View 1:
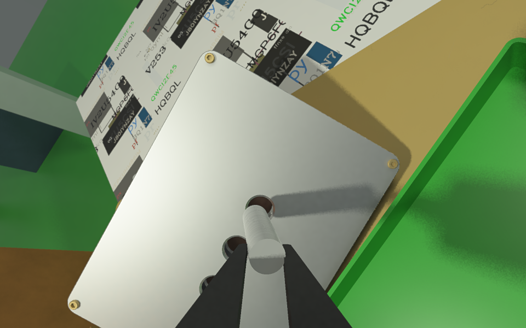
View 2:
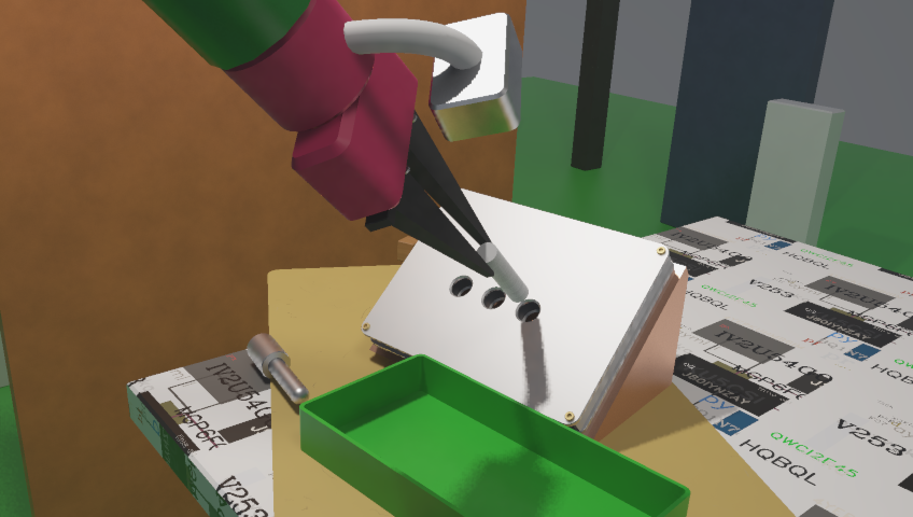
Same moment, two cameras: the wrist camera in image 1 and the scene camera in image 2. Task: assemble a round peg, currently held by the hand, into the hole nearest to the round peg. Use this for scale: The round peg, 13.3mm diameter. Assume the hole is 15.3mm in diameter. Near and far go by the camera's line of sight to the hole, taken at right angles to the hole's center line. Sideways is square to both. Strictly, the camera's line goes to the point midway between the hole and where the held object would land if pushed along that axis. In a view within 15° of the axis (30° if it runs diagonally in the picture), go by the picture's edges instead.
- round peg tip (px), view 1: (255, 217)
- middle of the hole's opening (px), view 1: (260, 209)
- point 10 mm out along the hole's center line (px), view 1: (259, 213)
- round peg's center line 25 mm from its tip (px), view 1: (259, 231)
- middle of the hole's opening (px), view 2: (527, 310)
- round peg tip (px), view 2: (518, 293)
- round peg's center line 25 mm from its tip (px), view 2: (505, 275)
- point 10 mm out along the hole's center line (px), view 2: (522, 302)
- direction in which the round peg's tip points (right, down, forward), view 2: [0.39, 0.45, 0.80]
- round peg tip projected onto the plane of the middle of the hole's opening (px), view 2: (527, 307)
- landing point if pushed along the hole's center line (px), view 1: (256, 209)
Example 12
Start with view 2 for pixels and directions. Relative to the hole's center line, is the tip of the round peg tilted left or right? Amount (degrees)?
3° right
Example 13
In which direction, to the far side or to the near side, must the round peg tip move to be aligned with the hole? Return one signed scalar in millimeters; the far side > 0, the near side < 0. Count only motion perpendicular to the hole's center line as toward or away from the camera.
-2.1
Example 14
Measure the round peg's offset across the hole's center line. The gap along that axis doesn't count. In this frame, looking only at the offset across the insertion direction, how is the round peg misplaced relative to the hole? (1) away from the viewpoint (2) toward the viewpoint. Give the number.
1
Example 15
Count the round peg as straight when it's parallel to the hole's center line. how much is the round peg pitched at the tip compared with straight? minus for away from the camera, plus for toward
-5°
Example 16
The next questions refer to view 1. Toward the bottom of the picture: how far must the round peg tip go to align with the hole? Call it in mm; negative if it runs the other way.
-0.1
